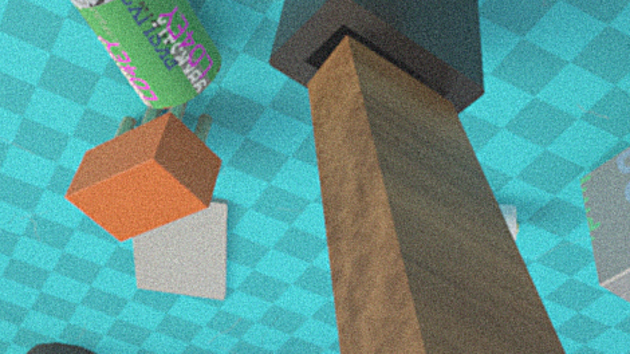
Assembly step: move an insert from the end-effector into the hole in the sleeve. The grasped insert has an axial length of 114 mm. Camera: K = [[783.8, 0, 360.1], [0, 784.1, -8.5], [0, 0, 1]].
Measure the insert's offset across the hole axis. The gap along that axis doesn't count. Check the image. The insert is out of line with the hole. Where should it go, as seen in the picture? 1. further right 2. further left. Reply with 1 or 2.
2
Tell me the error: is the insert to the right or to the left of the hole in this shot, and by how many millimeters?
To the right, 1.2 millimeters
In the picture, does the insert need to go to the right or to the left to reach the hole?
It needs to go to the left.
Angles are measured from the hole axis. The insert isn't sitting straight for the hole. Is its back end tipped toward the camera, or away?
Toward
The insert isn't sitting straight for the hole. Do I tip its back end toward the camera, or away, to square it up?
Away
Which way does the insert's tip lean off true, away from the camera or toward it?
Away
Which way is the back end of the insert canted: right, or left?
It's canted right.
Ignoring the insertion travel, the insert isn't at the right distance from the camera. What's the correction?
Bring it closer to the camera.
